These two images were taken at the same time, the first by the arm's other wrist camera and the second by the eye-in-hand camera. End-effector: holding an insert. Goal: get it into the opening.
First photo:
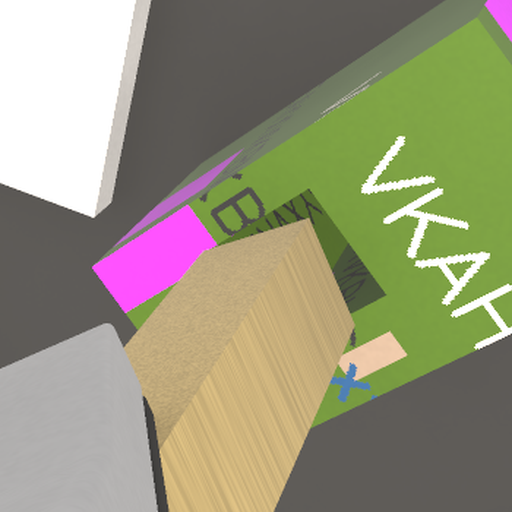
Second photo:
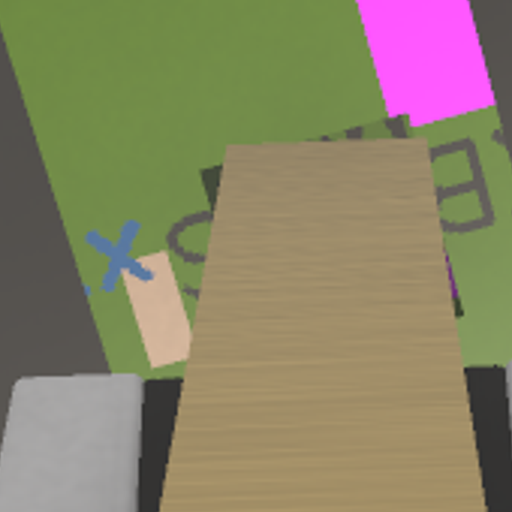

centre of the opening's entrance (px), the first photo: x=295, y=271
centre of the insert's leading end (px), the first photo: x=277, y=287
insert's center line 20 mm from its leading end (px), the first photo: x=227, y=368
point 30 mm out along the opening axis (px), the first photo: x=208, y=401
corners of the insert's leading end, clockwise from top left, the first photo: x=203, y=250, x=309, y=217, x=355, y=325, x=248, y=352
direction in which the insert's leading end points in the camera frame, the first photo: [0.39, -0.30, 0.87]
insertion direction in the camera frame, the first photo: [0.42, -0.32, 0.85]
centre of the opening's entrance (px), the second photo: x=333, y=243
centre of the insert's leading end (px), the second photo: x=330, y=237
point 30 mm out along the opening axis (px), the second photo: x=327, y=357
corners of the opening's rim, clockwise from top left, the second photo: x=199, y=170, x=408, y=112, x=464, y=316, x=260, y=371
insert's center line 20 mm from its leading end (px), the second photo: x=330, y=325
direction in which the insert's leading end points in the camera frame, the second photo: [-0.01, -0.33, 0.94]
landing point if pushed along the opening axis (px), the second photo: x=331, y=226
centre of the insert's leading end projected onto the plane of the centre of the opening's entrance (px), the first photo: x=286, y=274
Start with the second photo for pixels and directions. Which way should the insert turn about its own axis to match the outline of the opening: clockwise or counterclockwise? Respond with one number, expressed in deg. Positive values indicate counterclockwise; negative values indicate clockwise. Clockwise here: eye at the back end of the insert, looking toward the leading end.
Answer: 14
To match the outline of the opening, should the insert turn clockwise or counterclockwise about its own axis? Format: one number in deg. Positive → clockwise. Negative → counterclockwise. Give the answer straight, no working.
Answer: -14
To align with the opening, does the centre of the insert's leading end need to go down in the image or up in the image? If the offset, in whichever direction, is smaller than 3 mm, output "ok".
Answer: ok
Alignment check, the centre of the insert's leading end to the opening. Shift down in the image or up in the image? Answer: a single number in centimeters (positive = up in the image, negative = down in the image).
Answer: -0.1
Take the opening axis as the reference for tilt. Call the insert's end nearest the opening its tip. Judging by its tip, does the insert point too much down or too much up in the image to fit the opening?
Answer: up
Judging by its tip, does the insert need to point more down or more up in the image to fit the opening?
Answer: down
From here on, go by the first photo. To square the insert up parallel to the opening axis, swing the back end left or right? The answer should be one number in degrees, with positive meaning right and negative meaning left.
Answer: -2
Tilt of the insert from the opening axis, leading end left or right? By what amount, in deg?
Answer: left, 2°
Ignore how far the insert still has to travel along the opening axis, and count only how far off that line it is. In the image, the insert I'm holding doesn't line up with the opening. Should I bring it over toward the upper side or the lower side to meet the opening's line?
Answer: upper
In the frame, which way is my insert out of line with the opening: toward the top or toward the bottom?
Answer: bottom
